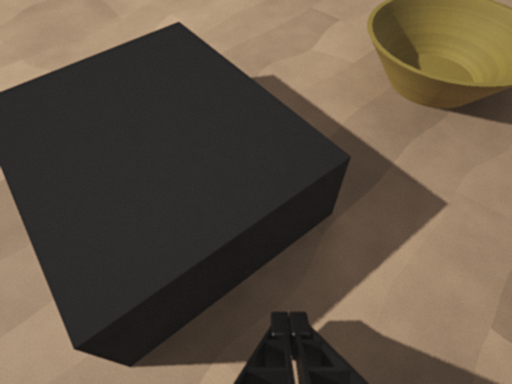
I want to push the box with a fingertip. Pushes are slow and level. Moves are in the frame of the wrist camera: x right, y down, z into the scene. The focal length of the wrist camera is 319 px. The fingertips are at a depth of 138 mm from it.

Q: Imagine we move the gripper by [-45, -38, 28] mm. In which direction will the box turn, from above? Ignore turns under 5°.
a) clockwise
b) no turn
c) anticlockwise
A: b
